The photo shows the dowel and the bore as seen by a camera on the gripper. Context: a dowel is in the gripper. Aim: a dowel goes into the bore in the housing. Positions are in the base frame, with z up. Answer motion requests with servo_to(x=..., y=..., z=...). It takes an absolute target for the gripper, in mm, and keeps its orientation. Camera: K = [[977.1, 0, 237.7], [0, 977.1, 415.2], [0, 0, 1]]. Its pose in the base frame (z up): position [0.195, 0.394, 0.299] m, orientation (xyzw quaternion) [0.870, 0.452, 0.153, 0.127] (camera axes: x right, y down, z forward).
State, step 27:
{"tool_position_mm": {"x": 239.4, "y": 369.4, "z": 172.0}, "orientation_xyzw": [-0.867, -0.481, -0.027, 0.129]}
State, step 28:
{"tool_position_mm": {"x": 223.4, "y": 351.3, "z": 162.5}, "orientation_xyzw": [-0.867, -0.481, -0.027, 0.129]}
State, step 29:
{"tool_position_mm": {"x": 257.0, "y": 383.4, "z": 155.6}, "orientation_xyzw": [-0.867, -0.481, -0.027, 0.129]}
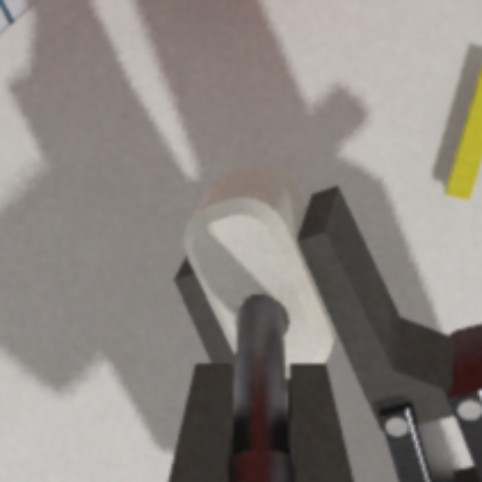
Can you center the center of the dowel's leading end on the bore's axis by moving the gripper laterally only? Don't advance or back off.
servo_to(x=258.2, y=382.7, z=155.3)
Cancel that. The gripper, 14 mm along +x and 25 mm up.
servo_to(x=271.0, y=383.4, z=180.6)
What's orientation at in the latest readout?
[-0.867, -0.481, -0.027, 0.129]
